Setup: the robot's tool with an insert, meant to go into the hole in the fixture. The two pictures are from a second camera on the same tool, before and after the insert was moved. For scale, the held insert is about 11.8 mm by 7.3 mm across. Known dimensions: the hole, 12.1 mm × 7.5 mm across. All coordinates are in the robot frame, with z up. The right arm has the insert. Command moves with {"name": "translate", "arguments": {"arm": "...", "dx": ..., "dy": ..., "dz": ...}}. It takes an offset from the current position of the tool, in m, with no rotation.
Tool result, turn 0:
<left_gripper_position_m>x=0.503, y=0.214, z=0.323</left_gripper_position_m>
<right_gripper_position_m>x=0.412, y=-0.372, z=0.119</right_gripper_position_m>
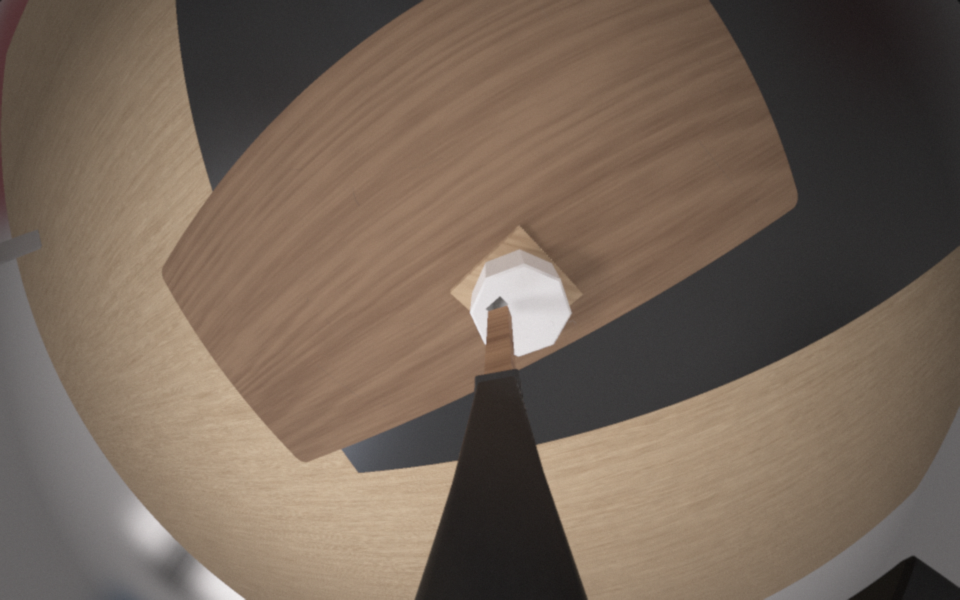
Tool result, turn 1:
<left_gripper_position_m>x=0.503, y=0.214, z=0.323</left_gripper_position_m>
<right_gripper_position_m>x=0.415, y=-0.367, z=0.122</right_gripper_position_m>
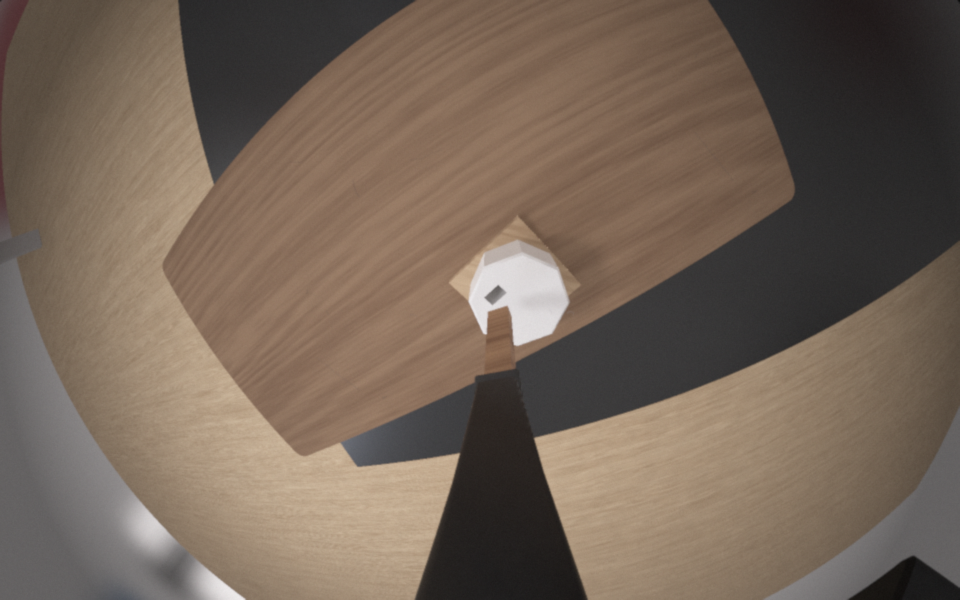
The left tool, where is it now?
x=0.503, y=0.214, z=0.323
